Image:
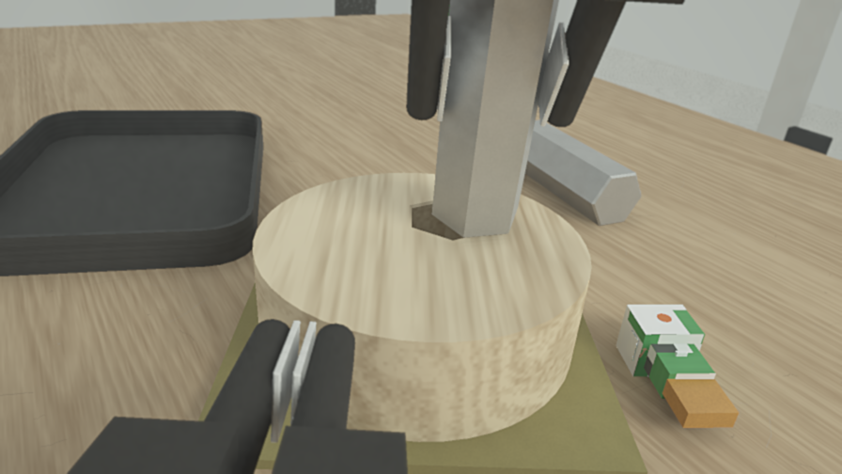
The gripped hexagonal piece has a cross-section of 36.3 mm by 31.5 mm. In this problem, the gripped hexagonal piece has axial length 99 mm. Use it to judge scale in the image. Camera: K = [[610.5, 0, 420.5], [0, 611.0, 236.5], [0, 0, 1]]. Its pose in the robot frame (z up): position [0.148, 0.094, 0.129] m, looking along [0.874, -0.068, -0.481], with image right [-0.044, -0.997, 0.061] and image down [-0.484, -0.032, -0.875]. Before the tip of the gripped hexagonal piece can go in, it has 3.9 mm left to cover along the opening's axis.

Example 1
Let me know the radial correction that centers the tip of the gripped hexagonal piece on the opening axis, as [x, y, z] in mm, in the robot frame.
[2.8, 9.7, 0.0]
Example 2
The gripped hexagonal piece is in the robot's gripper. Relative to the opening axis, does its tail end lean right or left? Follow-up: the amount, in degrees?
Right, 1.0°
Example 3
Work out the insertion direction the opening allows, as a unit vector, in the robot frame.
[0.00, 0.00, -1.00]
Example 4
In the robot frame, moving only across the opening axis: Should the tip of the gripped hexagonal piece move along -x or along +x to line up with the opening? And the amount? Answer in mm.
+x, 2.8 mm
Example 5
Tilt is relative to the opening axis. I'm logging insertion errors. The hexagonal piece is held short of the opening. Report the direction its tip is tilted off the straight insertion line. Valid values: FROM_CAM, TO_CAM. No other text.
FROM_CAM
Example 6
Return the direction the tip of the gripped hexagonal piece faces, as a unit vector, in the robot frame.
[0.19, -0.01, -0.98]
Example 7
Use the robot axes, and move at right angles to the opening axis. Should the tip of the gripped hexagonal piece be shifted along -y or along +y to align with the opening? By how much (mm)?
+y, 9.7 mm
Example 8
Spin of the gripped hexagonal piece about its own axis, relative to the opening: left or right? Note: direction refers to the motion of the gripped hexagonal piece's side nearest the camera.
Left
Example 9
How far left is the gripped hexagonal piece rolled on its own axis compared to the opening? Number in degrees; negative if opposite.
+18.7
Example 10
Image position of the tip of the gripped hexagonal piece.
(475, 212)
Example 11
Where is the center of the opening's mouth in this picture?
(450, 217)
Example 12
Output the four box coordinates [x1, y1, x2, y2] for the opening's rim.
[411, 199, 490, 237]
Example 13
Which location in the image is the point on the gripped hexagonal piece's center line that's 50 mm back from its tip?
(491, 101)
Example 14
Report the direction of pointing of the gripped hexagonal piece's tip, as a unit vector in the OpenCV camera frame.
[-0.06, 0.77, 0.64]
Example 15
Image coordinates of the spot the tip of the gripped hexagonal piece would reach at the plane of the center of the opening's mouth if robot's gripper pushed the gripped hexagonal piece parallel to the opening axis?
(474, 221)
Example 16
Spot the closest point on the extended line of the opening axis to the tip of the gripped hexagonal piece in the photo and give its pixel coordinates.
(450, 209)
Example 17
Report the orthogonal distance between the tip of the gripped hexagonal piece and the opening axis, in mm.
10.1 mm
